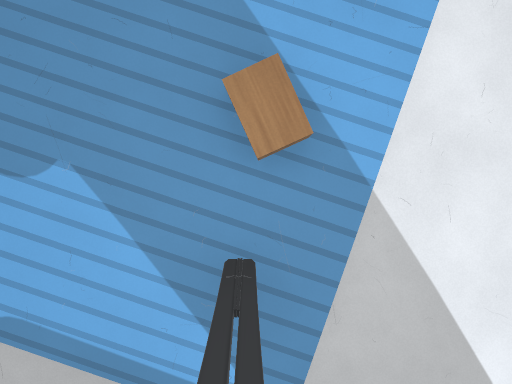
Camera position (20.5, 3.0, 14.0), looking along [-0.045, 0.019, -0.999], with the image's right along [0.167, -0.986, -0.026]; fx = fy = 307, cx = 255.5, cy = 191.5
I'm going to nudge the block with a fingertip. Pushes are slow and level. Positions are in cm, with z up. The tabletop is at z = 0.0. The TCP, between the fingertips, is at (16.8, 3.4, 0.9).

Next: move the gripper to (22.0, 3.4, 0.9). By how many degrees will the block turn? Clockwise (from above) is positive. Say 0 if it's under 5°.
0
